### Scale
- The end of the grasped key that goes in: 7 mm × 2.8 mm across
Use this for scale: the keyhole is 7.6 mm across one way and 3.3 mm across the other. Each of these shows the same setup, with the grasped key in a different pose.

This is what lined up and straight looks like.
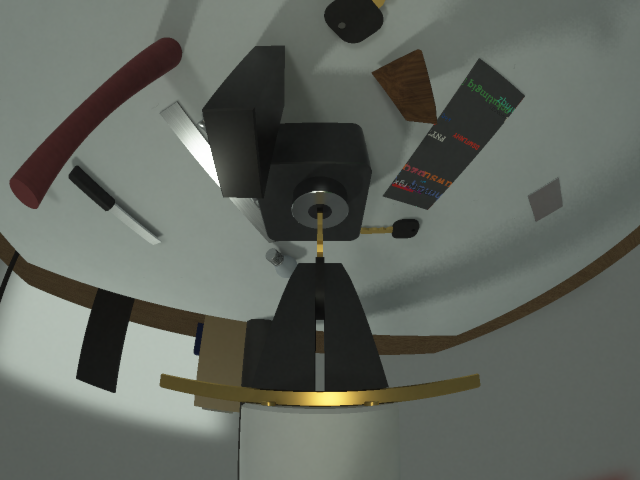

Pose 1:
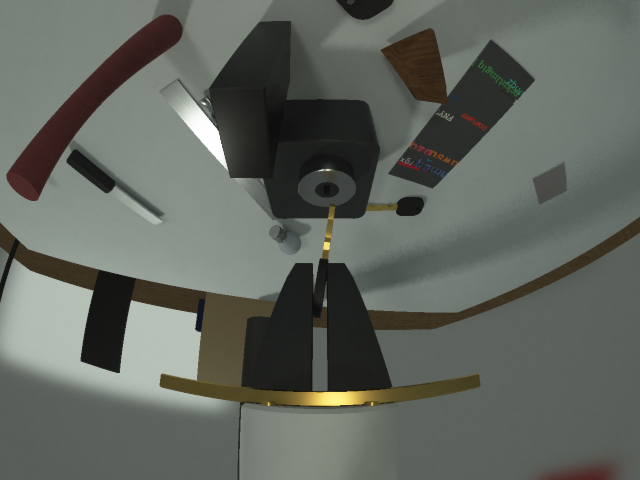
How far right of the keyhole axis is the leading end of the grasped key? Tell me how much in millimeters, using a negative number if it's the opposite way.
2.9
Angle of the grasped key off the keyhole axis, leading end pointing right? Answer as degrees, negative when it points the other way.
9
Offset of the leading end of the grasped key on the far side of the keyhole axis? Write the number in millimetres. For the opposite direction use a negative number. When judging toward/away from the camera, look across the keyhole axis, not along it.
1.6
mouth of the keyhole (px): (327, 190)

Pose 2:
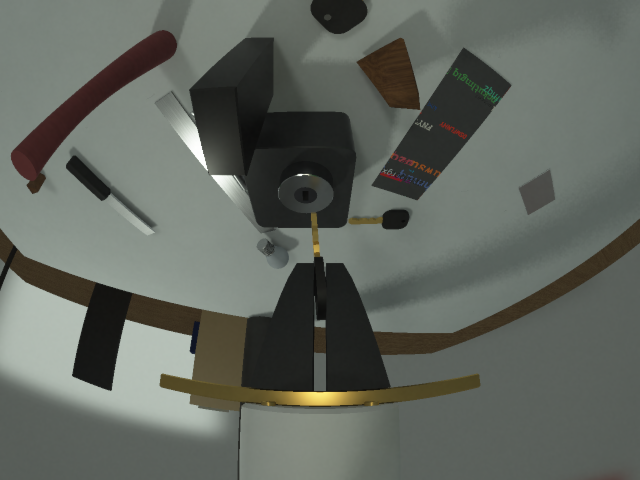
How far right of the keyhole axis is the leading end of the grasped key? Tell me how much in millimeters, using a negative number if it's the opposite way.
4.7
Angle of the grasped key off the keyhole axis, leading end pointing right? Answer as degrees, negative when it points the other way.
-4
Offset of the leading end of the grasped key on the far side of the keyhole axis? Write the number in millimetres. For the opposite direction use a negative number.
4.0
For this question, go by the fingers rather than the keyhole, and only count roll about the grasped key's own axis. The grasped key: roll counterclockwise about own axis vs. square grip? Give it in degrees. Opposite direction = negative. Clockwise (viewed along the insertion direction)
-2
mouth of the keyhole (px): (305, 195)

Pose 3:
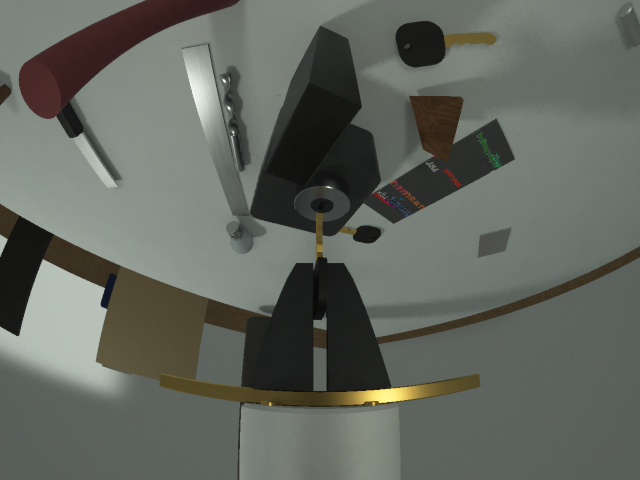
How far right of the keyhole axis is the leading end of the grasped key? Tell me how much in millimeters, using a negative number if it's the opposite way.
-1.3
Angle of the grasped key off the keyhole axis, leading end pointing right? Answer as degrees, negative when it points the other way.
-2
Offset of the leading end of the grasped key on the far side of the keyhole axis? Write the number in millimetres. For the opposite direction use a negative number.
-0.5
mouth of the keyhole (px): (322, 205)

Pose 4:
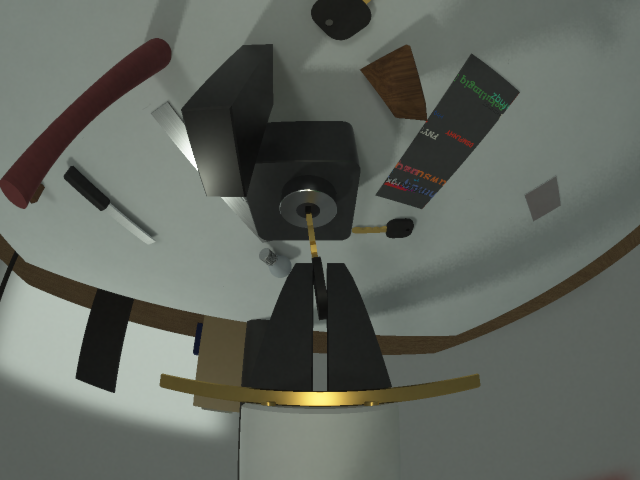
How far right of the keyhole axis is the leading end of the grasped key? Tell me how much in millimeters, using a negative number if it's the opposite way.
0.2
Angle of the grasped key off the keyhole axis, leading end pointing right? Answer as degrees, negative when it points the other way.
-8
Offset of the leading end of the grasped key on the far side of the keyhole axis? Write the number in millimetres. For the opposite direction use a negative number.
1.9
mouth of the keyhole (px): (308, 210)

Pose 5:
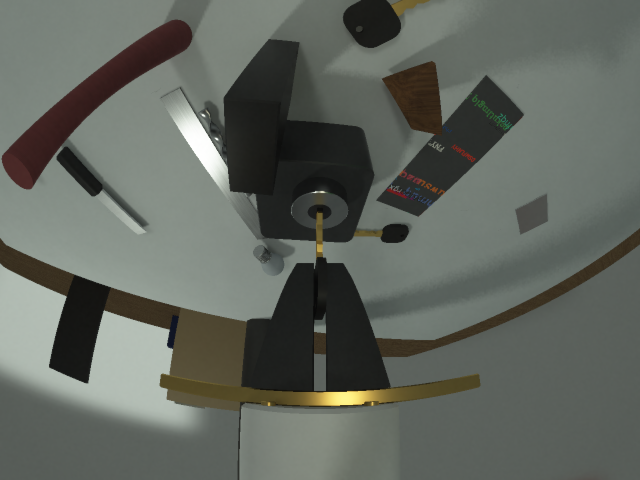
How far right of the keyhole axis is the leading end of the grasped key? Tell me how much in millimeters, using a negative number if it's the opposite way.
-0.1
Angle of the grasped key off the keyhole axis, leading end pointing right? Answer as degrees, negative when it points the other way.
0
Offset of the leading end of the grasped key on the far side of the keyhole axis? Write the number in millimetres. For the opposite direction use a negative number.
0.0
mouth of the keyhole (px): (319, 212)

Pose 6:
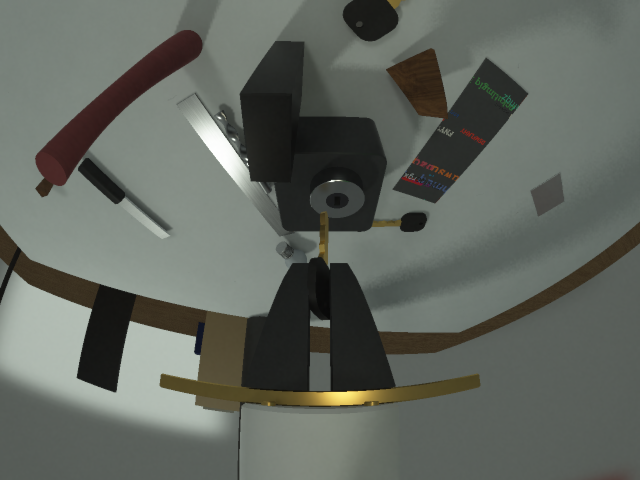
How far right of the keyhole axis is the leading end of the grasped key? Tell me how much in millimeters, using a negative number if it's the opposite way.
-7.4
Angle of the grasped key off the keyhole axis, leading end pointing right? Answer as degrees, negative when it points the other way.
2
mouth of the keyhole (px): (337, 200)
